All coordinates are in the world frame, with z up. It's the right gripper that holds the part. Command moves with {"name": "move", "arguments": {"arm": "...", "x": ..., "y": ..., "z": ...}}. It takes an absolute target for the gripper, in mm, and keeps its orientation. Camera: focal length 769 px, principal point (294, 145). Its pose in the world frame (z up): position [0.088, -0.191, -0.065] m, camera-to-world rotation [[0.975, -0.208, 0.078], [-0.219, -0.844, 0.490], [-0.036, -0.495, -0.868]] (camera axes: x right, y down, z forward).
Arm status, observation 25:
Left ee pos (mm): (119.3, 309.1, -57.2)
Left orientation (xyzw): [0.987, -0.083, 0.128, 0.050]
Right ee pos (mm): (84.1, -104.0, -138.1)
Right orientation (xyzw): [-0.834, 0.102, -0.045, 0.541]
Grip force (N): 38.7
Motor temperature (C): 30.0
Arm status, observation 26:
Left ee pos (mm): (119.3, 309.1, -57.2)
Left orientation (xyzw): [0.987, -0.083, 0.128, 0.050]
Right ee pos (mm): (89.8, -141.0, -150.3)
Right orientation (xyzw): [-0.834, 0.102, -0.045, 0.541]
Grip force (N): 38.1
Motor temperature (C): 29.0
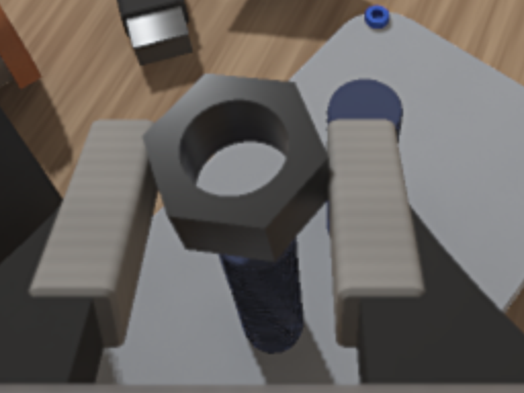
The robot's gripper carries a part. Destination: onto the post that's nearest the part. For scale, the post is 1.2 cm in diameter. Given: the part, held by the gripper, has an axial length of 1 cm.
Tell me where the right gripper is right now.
(89.8, -141.0, -150.3)

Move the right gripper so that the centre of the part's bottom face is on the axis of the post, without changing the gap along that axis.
{"name": "move", "arguments": {"arm": "right", "x": 89.7, "y": -141.3, "z": -150.3}}
